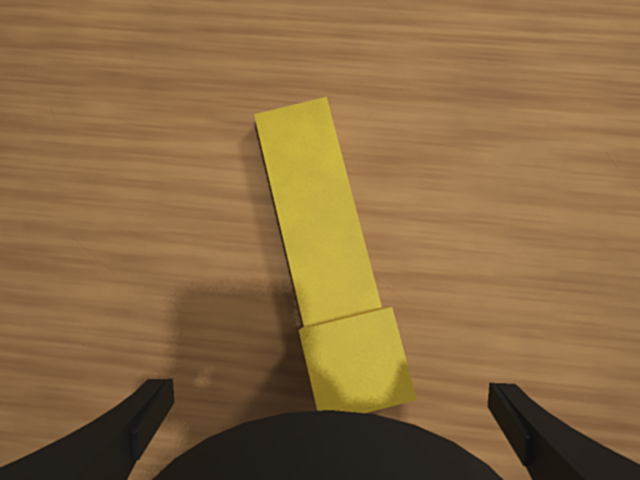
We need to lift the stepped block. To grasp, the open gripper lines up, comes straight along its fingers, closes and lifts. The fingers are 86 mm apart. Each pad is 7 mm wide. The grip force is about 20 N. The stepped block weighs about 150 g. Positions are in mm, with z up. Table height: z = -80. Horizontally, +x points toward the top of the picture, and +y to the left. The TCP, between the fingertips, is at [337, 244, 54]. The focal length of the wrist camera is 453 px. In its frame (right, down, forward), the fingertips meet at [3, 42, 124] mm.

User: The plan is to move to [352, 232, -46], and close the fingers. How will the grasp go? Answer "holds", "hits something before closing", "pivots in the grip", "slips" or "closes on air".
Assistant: holds
